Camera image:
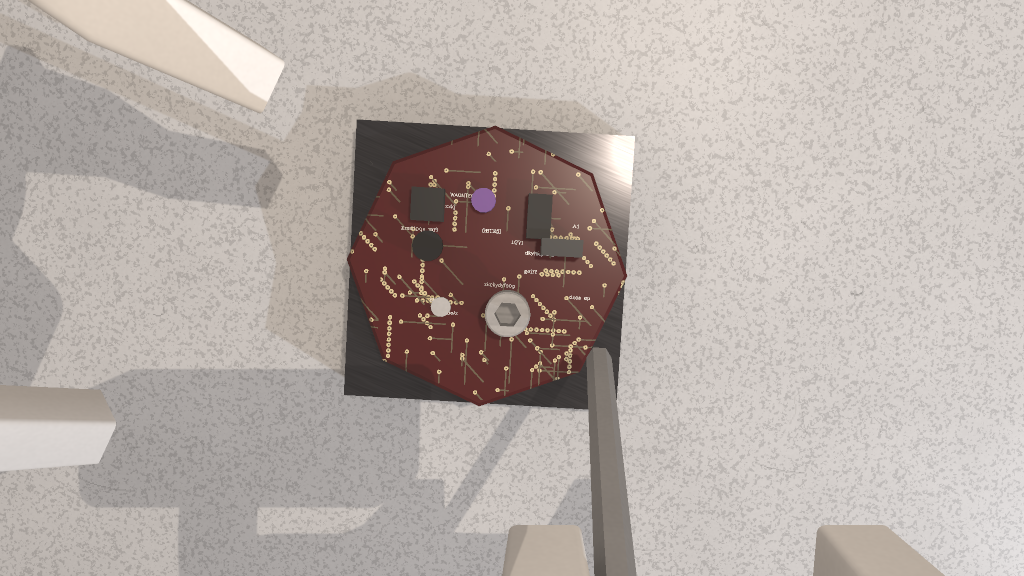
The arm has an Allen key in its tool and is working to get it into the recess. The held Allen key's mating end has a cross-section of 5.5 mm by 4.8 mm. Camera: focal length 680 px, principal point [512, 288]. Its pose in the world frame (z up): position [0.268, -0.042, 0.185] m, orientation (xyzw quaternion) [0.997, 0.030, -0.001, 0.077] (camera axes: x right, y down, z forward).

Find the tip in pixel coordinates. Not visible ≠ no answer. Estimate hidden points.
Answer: [598, 356]
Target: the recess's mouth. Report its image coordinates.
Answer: [507, 314]
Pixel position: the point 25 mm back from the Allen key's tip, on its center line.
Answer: [603, 415]
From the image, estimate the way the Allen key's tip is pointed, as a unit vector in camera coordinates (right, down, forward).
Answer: [0.09, -0.34, 0.94]
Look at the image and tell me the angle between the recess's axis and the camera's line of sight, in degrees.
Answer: 5
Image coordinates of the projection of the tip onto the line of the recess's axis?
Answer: [507, 319]
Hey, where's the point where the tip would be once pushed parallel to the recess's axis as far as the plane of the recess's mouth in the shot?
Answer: [593, 350]
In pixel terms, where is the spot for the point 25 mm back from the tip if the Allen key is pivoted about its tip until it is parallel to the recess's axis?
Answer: [616, 378]
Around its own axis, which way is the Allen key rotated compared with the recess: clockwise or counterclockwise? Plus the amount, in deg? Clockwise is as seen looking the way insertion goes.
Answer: 3° counterclockwise
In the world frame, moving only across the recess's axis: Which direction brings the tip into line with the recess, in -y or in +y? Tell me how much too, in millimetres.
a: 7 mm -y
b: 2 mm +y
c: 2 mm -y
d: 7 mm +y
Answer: d
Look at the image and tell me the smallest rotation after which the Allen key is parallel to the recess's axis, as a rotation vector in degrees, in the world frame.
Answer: [-17, 4, 0]
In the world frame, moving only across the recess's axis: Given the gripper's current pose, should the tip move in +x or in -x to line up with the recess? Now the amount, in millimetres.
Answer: 21 mm -x
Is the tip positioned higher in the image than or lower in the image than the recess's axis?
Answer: lower
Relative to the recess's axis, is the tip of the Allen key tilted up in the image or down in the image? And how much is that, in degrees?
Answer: 17° up
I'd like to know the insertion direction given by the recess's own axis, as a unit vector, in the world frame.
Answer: [0.00, -0.10, -1.00]
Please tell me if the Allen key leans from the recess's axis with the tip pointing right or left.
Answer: right
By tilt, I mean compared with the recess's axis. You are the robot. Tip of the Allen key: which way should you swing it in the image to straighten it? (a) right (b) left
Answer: b
